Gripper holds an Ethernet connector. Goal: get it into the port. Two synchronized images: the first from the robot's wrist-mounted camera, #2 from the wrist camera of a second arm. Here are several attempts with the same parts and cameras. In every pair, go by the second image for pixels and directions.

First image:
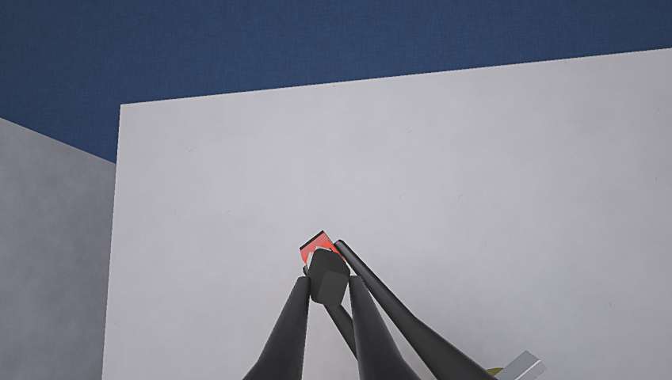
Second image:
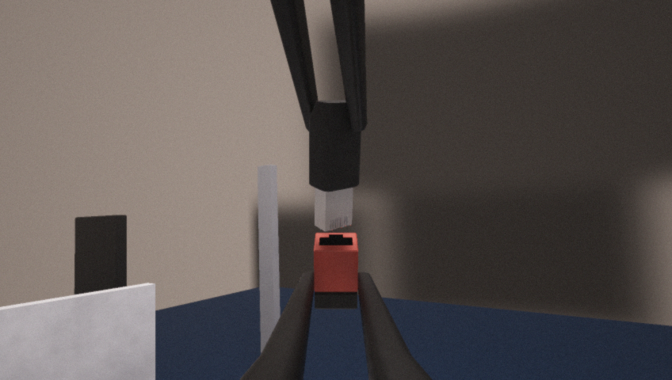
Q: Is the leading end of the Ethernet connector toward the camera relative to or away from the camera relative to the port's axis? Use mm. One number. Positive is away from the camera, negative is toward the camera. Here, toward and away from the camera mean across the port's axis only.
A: +3.1
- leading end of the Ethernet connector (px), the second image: [333, 225]
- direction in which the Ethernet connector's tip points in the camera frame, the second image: [-0.02, 0.95, 0.30]
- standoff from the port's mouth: 4.7 mm

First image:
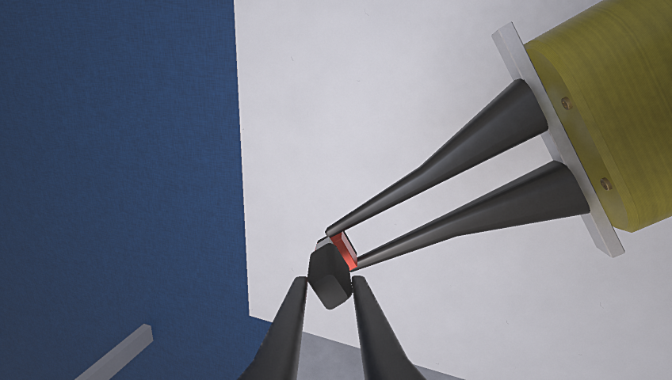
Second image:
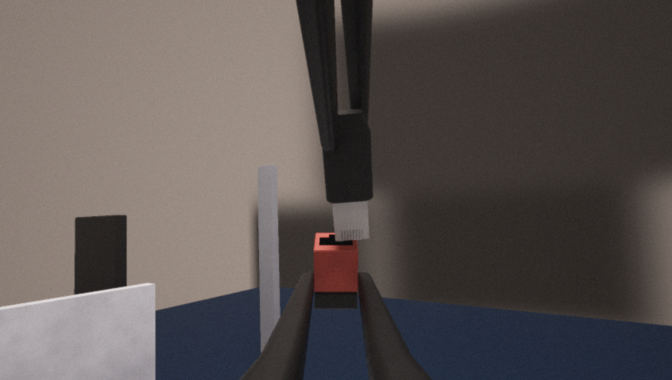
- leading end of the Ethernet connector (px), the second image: [351, 236]
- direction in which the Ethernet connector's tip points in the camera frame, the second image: [0.07, 0.94, 0.34]
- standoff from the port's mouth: 2.0 mm

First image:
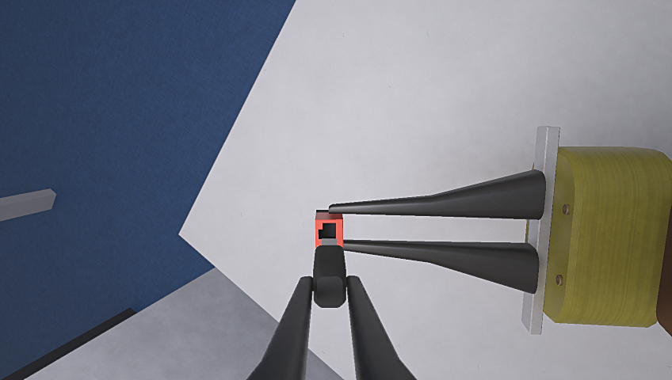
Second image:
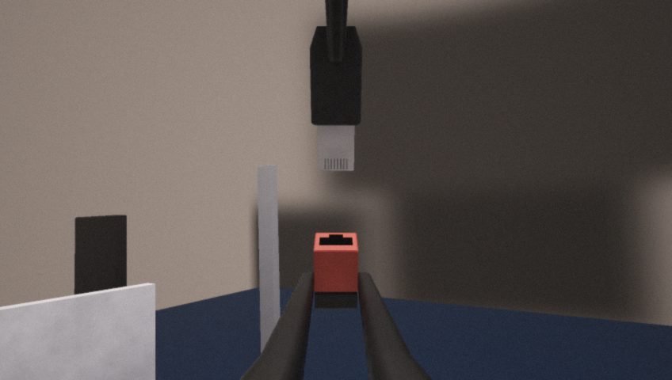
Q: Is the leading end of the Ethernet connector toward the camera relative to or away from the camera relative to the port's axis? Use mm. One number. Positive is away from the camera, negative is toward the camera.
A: 0.0
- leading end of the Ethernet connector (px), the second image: [335, 168]
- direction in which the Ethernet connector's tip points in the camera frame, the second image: [0.00, 0.95, 0.32]
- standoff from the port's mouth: 26.8 mm

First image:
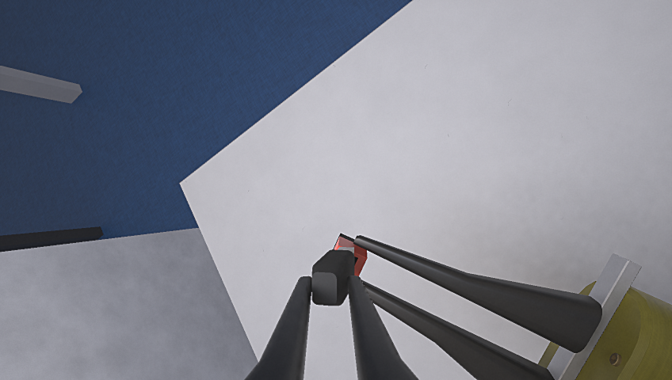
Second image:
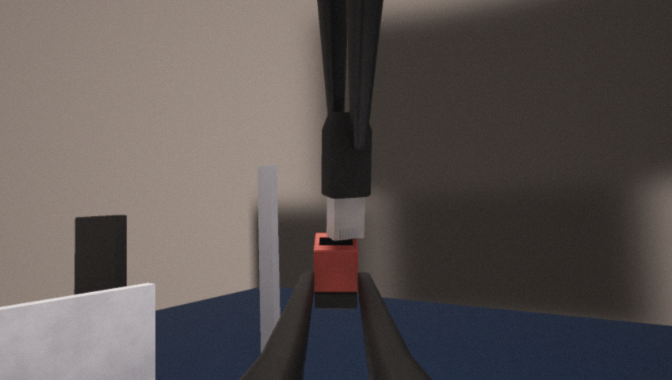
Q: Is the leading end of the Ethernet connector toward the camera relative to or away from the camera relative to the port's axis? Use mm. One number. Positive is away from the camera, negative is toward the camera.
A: +1.0
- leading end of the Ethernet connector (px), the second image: [345, 237]
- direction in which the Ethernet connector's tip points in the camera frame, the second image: [-0.01, 0.99, 0.15]
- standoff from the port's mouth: 1.1 mm
